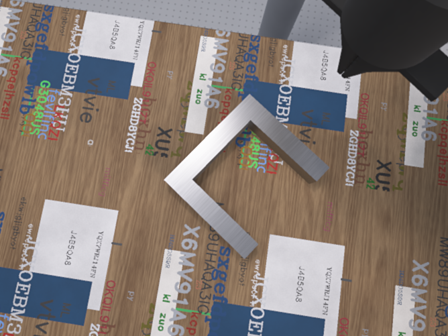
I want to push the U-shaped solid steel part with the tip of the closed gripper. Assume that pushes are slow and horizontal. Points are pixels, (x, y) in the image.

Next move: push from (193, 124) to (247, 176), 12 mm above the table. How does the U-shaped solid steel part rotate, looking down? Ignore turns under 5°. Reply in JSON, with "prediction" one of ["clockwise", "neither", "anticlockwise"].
{"prediction": "neither"}
